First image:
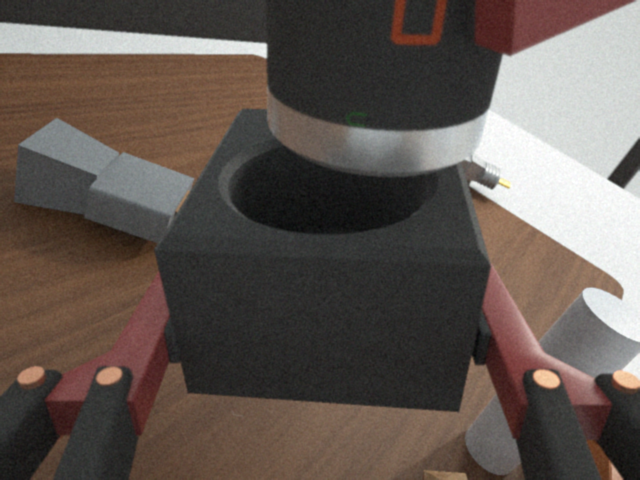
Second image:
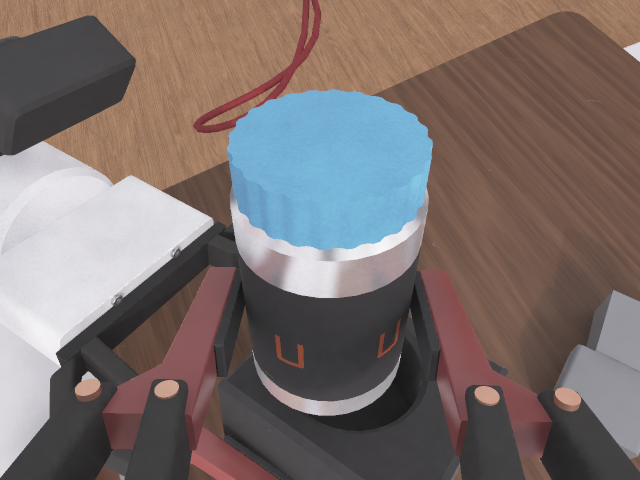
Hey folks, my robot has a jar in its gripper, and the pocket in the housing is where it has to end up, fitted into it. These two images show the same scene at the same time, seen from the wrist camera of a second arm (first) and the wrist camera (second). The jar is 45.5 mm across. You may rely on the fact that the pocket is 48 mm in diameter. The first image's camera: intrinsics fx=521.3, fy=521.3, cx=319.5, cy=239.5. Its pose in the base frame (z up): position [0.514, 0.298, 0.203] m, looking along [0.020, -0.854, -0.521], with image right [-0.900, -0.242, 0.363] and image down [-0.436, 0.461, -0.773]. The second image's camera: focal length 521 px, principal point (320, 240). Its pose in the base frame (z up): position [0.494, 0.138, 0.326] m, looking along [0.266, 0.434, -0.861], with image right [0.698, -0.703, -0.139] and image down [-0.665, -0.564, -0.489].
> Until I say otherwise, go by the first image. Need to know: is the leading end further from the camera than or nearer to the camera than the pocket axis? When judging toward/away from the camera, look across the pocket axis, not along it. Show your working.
The first image: leading end at (373, 130), pocket at (327, 174)
The second image: leading end at (326, 351), pocket at (352, 362)
Let g be the gap along the axis, d the offset away from the first image's camera, and s the offset to the right in the first image
s ≈ 10.1 mm
In the first image it looks 9.4 mm out along the axis: 0.89 g + 0.46 d - 0.02 s = 9.4
In the second image it looks -8.4 mm across the axis (right is positive): 0.91 d - 0.41 s = -8.4
Solving: g = 13.2 mm, d = -4.7 mm
Answer: Nearer

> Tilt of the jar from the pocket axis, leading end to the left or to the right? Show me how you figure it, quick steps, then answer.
Leading end at (373, 130)
20 mm back along its center line: (383, 34)
If it were straight, that would be at (377, 33)
The difference has a component of 6.2 px to the right
At about 5.15 px/mm, that's 6.2 / 5.15 = 1.2 mm
Its tail end leans asin(1.2 / 20) = 3° that way, so its leading end points to the left
Answer: Left

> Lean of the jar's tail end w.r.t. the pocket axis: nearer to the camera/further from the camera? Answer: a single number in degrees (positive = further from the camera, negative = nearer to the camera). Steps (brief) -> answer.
If it were straight, the jar would be seen about 67° from end-on
It's seen about 67° from end-on
Its tail end leans 67 - 67 = 0°
Answer: 0

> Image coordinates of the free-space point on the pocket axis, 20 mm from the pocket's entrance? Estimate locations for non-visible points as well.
(327, 92)

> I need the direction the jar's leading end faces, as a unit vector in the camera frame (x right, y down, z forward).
[-0.05, 0.81, 0.58]

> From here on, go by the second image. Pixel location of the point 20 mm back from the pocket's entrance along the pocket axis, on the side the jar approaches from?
(357, 324)

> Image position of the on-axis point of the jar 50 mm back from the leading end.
(328, 235)

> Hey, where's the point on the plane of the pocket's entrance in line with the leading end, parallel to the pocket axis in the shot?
(324, 375)

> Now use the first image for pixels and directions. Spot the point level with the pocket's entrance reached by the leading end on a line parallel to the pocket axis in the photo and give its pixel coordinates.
(370, 184)

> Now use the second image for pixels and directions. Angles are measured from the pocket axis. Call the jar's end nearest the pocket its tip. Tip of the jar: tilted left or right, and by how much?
Right by 2°
